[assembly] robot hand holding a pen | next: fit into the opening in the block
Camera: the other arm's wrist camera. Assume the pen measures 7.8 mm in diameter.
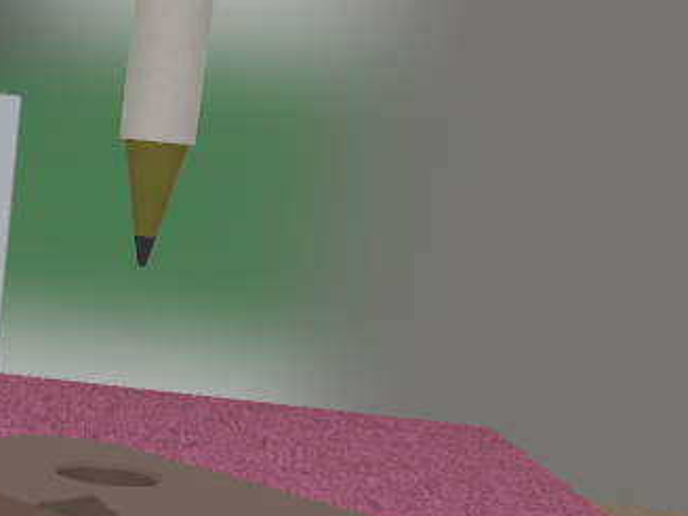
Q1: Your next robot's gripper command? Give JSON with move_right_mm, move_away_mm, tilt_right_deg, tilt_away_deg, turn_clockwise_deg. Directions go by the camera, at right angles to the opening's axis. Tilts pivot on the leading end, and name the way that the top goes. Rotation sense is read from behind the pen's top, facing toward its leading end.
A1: {"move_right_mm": -0.9, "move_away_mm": 0.2, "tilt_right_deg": 0, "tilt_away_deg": 0, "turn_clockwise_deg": 0}

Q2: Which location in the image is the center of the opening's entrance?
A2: (107, 473)

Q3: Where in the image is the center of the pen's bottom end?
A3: (141, 266)

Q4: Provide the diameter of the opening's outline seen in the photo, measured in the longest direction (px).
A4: 102 px

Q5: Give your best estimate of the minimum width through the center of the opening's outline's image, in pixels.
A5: 21 px

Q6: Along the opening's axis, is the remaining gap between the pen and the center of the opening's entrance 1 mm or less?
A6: No

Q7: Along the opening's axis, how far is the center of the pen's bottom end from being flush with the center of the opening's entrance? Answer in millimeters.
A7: 22.4 mm

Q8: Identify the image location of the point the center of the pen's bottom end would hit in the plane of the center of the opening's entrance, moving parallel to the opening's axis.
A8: (115, 474)
